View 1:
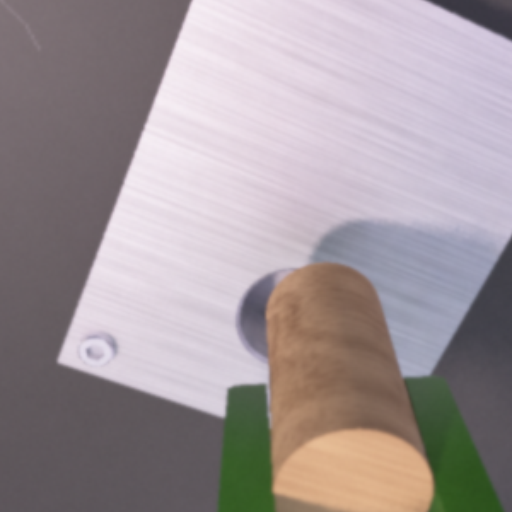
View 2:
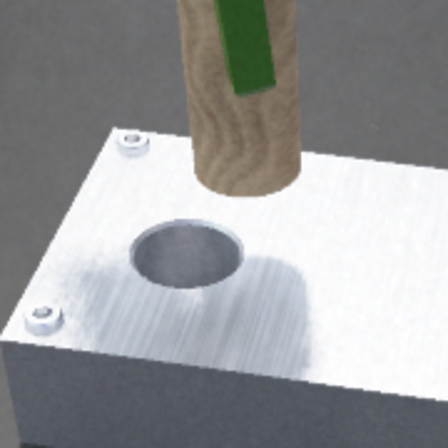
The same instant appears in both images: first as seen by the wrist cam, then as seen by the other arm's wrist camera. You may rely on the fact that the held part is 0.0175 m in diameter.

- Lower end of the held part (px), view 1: x=323, y=314
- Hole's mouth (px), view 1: x=291, y=319
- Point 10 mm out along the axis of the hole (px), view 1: x=296, y=347
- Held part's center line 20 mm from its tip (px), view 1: x=335, y=388
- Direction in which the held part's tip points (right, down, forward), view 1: [-0.02, -0.46, 0.89]
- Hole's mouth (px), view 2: x=187, y=252
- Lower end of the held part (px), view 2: x=247, y=168
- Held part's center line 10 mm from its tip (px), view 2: x=244, y=114
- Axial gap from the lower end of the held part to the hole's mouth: 18.2 mm
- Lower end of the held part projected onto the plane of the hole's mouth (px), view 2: x=249, y=257
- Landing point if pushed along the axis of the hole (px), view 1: x=312, y=266

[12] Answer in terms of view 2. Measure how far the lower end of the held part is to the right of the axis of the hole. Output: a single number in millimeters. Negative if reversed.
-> 10.8

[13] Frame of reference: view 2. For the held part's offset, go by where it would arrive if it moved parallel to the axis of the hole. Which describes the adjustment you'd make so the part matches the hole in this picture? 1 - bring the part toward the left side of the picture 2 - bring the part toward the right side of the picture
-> 1

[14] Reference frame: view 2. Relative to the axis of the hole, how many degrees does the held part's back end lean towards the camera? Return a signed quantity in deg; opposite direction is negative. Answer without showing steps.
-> -1

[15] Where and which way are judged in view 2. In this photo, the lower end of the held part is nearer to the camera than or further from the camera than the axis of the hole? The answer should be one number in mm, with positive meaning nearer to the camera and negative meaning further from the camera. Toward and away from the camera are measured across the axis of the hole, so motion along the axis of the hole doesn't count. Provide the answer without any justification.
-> 1.8

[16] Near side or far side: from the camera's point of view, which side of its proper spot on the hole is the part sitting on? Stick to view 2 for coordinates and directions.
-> Near side
